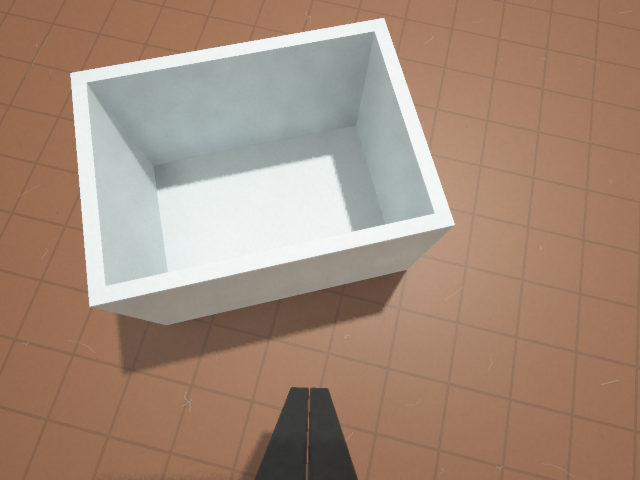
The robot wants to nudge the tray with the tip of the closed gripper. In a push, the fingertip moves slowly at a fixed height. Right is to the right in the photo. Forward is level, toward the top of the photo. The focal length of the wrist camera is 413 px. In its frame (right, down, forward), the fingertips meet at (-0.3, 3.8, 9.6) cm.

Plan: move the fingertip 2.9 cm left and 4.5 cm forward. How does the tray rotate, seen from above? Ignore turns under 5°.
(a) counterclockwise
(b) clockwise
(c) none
b
